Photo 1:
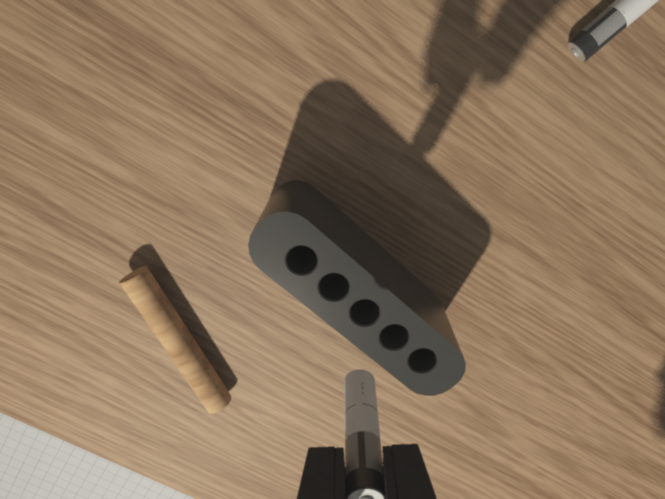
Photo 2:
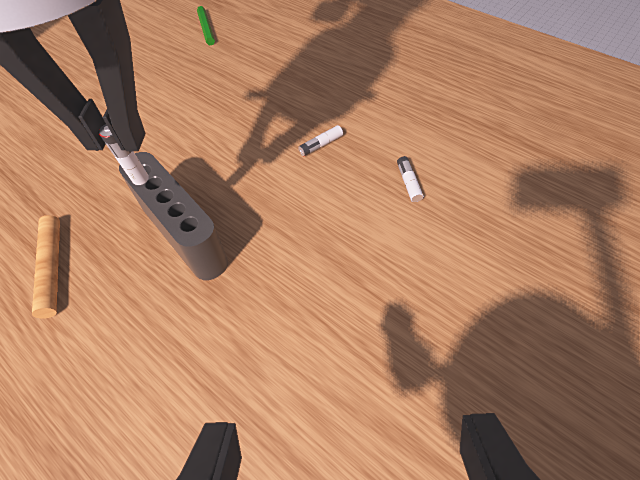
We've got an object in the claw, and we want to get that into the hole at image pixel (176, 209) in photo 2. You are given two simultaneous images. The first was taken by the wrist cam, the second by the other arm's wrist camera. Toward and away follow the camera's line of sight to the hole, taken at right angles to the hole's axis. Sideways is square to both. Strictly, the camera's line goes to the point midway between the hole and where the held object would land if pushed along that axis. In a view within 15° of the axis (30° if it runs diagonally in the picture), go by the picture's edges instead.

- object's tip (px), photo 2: [140, 178]
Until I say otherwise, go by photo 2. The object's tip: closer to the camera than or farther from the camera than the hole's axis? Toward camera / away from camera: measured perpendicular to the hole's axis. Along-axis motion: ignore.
farther
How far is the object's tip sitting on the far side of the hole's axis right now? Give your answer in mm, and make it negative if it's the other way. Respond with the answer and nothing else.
10.4
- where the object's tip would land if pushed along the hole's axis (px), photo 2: [156, 206]
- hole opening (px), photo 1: [394, 337]
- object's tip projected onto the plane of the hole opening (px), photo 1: [357, 334]
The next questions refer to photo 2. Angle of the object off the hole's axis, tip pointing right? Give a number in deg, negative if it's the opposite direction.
3
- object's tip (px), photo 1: [359, 380]
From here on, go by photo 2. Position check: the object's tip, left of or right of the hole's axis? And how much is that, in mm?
left, 10.9 mm
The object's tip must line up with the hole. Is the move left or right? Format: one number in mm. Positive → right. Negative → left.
10.9
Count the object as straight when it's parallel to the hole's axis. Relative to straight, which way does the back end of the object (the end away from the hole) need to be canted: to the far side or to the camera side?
Far side
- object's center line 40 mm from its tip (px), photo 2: [111, 134]
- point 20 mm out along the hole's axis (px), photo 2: [167, 190]
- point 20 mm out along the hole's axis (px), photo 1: [400, 368]
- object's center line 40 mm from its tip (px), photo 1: [365, 486]
